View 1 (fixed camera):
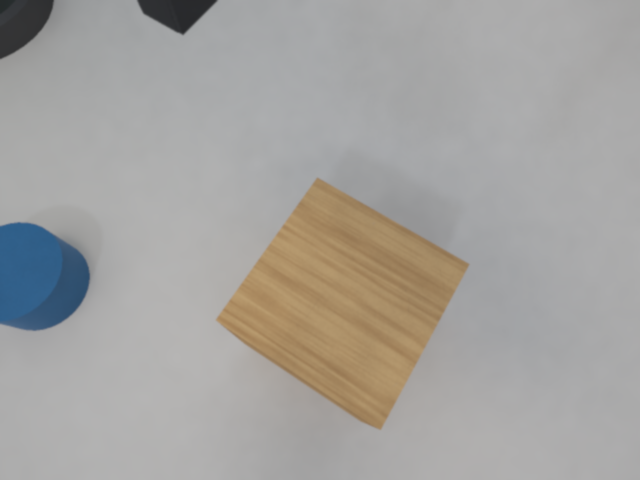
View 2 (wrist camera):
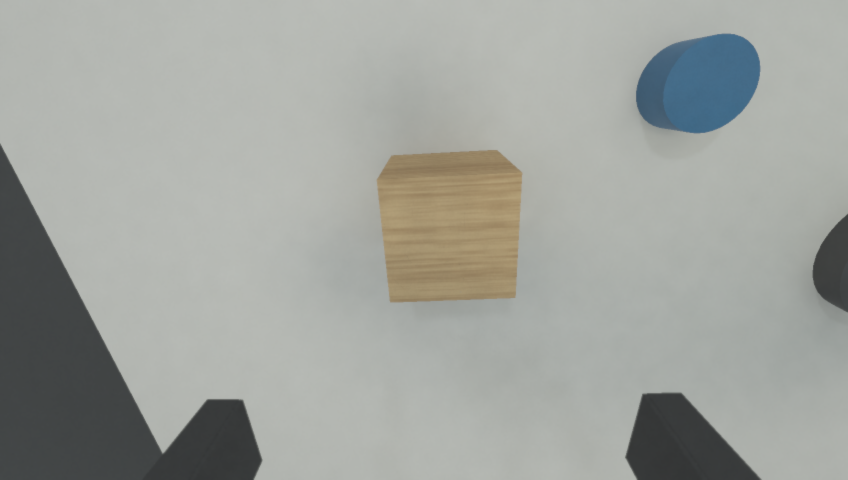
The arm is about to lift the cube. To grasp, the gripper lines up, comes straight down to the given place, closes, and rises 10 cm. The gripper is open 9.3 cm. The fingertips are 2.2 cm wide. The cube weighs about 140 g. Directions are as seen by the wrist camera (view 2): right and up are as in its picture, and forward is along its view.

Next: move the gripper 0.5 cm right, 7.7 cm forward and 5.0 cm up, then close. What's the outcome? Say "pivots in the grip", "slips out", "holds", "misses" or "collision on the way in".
holds
